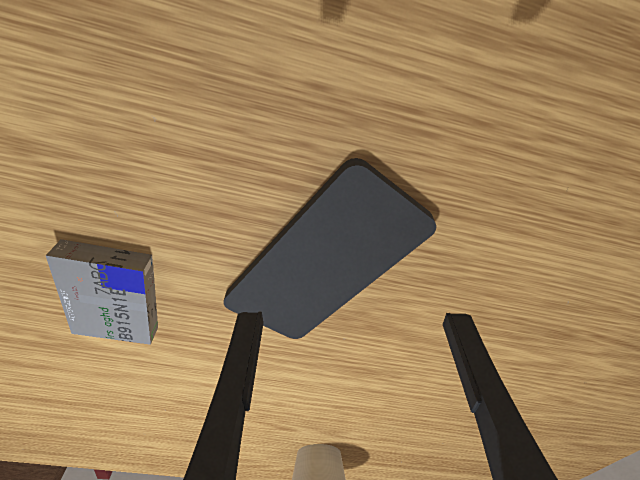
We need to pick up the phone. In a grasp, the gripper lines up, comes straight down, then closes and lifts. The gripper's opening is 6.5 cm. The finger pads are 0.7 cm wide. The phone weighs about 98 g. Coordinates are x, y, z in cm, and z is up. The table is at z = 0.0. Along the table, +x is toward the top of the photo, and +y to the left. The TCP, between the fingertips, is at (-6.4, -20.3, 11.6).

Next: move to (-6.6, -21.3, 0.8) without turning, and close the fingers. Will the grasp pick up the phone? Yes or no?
No

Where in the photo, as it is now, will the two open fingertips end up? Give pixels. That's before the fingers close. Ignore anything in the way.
(302, 176) and (410, 177)

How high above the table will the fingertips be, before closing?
0.8 cm

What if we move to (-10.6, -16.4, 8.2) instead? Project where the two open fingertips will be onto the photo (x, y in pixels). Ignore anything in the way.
(202, 318) and (330, 319)

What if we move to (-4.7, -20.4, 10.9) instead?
(261, 271) and (450, 272)

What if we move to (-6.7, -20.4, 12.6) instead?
(261, 346) and (450, 348)

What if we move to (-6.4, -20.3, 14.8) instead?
(248, 405) and (473, 406)
